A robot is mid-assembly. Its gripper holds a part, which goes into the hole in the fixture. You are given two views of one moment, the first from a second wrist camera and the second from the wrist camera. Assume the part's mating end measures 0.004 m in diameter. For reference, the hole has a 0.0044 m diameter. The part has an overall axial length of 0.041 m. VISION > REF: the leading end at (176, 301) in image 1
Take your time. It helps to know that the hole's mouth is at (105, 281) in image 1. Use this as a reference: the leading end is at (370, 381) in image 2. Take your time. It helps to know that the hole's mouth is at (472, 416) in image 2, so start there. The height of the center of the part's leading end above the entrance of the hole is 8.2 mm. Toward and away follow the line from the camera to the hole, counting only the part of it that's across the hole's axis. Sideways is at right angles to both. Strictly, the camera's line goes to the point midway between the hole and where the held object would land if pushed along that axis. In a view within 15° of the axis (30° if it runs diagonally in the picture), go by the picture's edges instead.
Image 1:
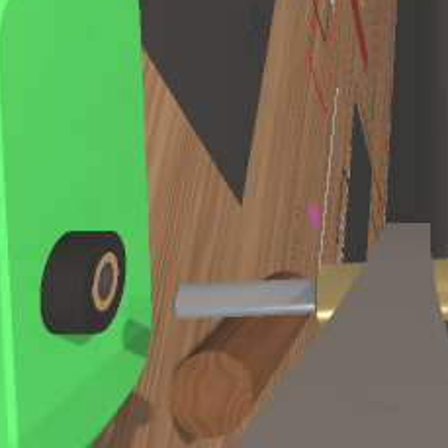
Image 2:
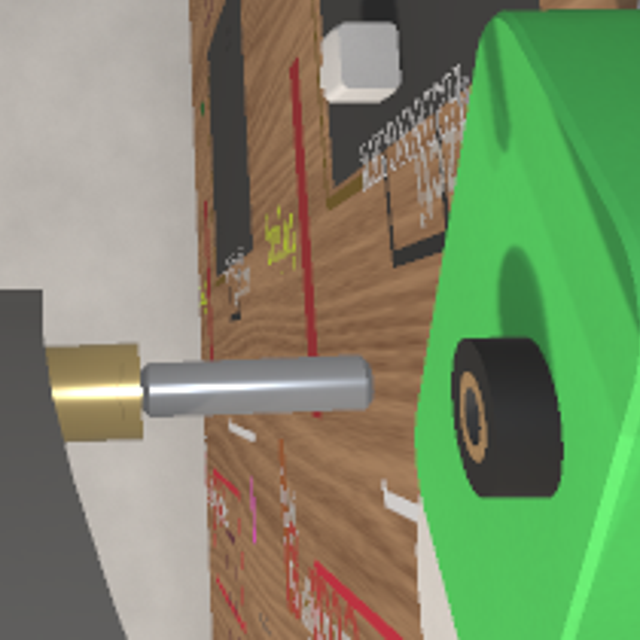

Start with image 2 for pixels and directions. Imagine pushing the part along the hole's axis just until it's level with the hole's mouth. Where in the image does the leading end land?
(475, 380)

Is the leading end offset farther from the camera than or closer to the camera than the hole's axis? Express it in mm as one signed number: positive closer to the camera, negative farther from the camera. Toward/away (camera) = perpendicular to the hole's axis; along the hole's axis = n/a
1.8

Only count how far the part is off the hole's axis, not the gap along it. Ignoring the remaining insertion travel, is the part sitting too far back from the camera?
No.

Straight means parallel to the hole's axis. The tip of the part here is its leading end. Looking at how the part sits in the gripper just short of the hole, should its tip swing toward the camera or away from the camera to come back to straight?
Its tip should swing 2° away from the camera.

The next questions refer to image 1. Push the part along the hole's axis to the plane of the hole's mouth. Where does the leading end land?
(109, 302)

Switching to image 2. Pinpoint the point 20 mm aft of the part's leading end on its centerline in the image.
(115, 391)

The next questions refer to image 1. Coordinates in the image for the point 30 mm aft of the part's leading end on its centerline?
(419, 290)

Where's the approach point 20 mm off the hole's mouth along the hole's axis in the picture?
(269, 279)

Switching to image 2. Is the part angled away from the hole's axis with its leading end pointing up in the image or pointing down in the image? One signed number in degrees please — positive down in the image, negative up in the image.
-2

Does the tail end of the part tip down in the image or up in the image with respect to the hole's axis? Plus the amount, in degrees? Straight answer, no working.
Down, 2°

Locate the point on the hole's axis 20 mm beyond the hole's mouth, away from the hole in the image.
(219, 418)

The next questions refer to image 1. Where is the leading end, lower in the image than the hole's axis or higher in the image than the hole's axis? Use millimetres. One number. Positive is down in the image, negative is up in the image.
2.4
